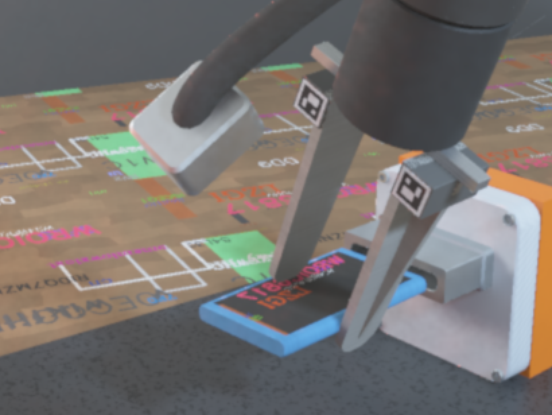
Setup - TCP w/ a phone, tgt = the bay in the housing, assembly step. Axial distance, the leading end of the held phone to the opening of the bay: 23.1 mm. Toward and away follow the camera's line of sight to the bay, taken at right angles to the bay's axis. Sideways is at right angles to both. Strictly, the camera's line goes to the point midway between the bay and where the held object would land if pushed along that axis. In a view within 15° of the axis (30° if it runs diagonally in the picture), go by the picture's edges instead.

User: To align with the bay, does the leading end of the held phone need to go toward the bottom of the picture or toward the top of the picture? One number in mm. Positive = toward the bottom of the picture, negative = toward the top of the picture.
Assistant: 0.8

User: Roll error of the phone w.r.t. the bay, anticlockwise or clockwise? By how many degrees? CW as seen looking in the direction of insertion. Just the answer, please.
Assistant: anticlockwise, 2 degrees

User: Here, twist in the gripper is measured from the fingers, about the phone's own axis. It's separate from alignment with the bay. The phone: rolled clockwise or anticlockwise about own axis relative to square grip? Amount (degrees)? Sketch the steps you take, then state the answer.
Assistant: Across its tip, its midline runs from (381, 276) to (381, 262)
Square in the fingers, that would run from (378, 274) to (383, 264)
So it's rolled about 25° anticlockwise
=> anticlockwise, 25 degrees

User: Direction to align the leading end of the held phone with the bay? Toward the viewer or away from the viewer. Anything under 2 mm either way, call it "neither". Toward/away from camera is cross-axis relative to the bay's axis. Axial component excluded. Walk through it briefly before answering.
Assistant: Tip at (381, 269), bay at (392, 266)
Gap along the axis ≈ 23.1 mm
Pushed straight in, it lands at (412, 256)
Its miss has a component of 21.8 px toward the viewer
Scale that way ≈ 1.48 px/mm
Offset = 21.8 / 1.48 = 14.7 mm
=> away
